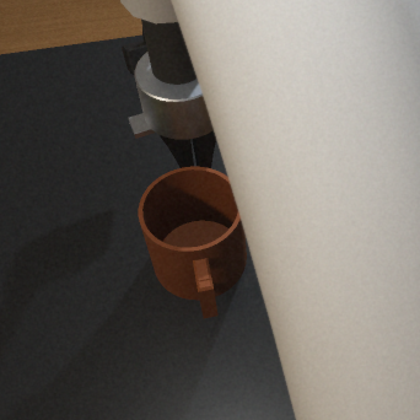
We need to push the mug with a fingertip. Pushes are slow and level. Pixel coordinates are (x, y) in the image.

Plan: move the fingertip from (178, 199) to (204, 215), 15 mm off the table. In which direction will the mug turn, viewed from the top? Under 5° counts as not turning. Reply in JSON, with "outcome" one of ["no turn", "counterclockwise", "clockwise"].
{"outcome": "clockwise"}
